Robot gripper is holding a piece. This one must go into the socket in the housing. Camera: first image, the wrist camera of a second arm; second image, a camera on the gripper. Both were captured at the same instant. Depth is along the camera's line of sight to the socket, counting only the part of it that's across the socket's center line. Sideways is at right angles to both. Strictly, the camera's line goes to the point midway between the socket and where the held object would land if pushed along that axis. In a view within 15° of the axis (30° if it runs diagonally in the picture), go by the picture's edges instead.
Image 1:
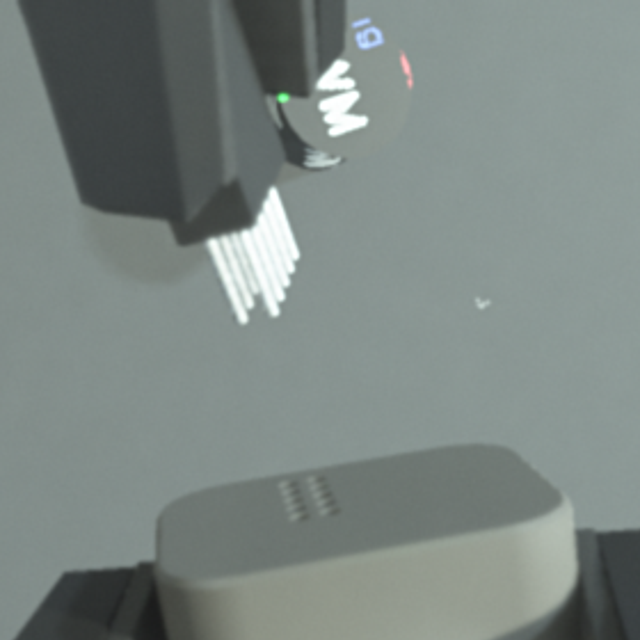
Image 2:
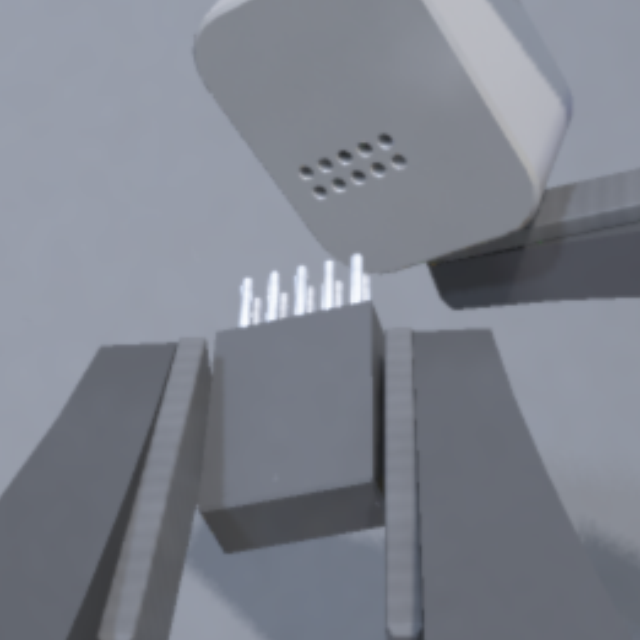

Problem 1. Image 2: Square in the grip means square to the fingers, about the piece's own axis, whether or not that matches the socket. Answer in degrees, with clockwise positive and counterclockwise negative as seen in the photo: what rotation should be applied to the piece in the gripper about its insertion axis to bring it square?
+12°
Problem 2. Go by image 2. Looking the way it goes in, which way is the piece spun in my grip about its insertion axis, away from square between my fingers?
Counterclockwise
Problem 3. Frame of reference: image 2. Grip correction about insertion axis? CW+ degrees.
+12°
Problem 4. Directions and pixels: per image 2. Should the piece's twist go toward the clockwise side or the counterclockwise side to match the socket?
counterclockwise
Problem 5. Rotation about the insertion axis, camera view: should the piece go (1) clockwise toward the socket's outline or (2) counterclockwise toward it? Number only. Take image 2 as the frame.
2
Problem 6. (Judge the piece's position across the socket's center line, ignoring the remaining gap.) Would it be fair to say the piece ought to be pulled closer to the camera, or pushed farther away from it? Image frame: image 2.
pushed
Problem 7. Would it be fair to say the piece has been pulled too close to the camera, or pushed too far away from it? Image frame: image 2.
pulled
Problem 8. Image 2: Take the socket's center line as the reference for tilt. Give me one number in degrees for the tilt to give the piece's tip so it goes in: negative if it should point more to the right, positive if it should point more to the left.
-18°
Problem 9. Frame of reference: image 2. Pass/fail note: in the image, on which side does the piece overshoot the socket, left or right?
Right
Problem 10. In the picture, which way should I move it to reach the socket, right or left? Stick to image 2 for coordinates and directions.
left
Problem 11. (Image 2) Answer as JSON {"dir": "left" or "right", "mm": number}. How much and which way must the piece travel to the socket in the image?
{"dir": "left", "mm": 1.5}
